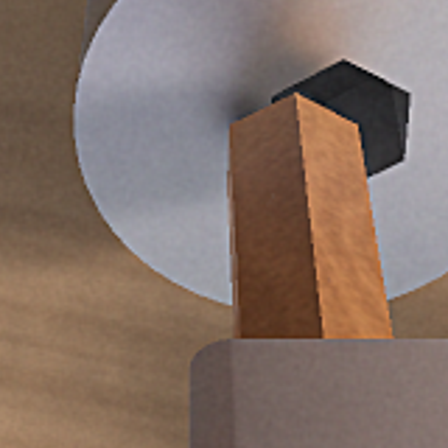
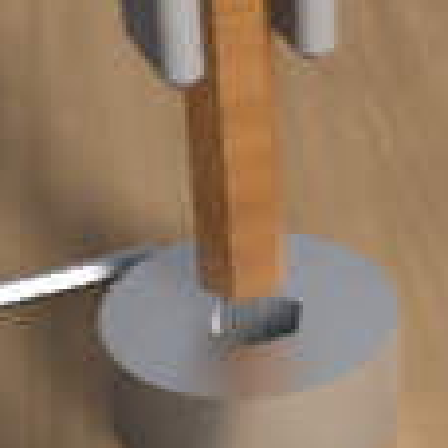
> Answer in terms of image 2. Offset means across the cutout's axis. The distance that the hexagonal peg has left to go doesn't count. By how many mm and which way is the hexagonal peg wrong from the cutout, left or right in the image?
1.9 mm left
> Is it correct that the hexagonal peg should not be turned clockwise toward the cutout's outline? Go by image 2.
Yes
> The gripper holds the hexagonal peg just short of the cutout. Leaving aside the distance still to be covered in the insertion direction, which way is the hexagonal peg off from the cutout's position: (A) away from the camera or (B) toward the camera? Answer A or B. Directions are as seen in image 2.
A
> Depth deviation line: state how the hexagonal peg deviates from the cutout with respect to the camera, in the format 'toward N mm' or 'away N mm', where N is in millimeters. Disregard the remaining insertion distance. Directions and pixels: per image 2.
away 4.7 mm
